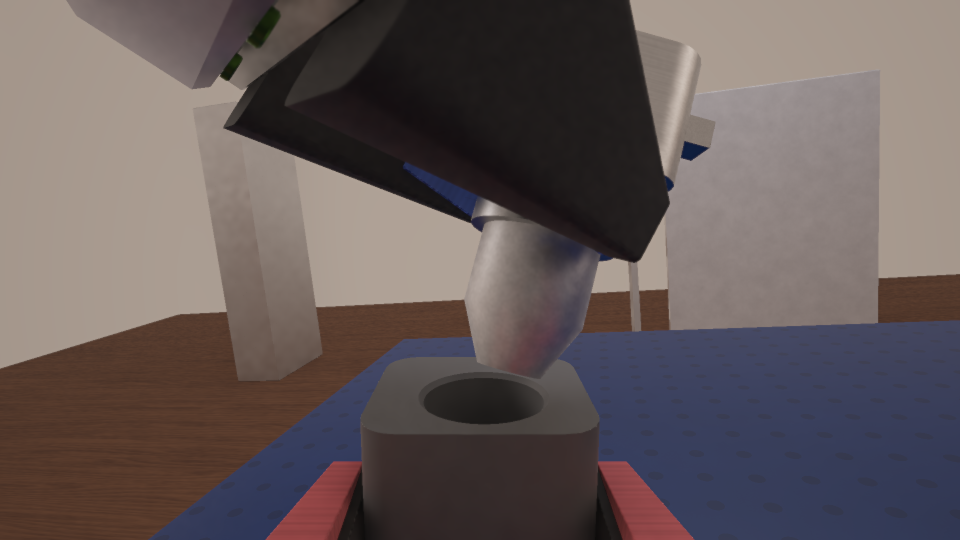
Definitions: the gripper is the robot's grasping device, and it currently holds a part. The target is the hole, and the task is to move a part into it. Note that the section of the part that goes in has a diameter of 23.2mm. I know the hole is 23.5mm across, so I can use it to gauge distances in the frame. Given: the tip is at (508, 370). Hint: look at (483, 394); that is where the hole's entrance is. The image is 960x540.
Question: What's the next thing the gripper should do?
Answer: Swing the part's rear end 14.3° left and 16.7° to the near side, pivoting on its tip. Shift the part 4.7 mm left and 2.5 mm to the far side. Then slide it straight in.

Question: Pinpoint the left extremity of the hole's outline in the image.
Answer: (424, 394)

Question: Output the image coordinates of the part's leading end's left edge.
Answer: (477, 361)

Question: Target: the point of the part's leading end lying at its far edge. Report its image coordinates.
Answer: (505, 367)

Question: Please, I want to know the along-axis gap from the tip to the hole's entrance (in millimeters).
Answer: 6.0 mm

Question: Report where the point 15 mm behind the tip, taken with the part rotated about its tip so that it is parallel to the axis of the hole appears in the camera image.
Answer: (509, 292)

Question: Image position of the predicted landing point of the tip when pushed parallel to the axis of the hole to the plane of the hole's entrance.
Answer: (508, 400)
